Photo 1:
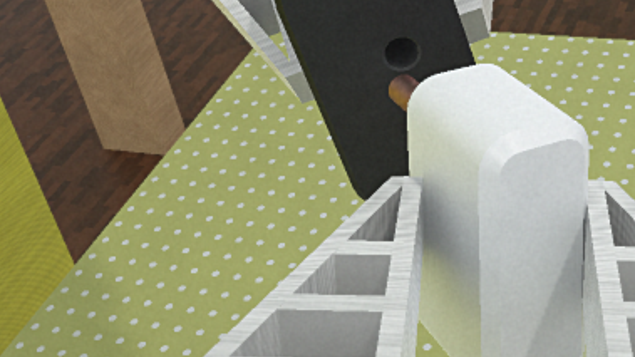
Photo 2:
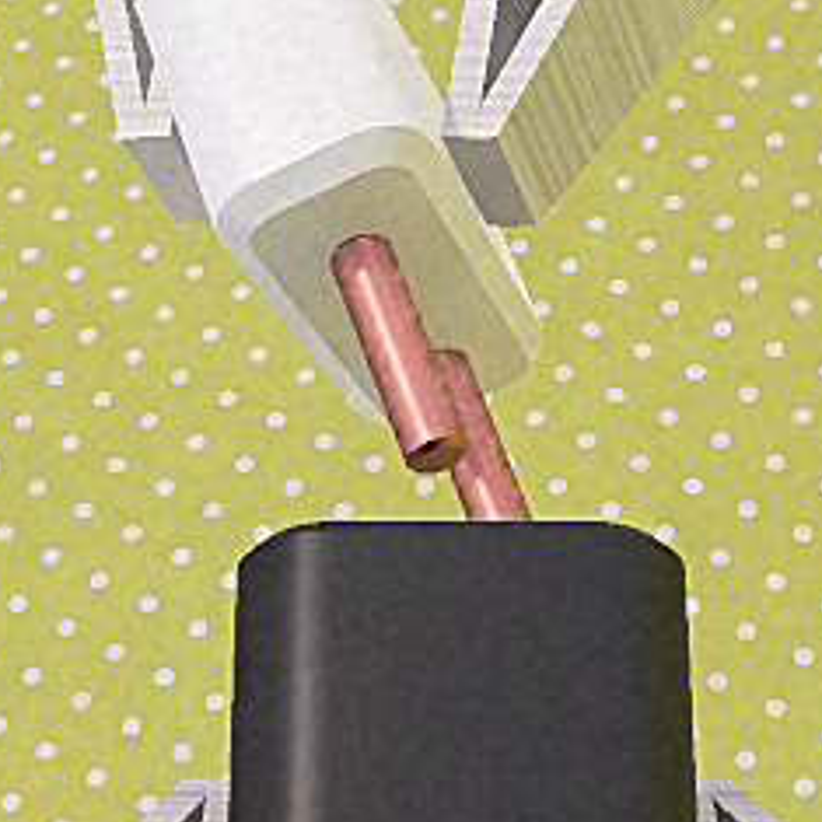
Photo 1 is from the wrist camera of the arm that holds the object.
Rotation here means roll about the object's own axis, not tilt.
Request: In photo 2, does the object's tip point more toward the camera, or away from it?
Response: toward
